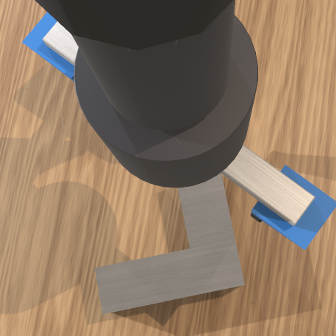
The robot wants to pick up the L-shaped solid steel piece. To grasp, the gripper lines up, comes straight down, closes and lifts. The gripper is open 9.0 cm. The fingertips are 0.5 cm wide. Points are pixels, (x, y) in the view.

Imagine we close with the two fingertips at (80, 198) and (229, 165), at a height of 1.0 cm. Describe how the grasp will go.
A finger catches its edge, and pushes it aside.
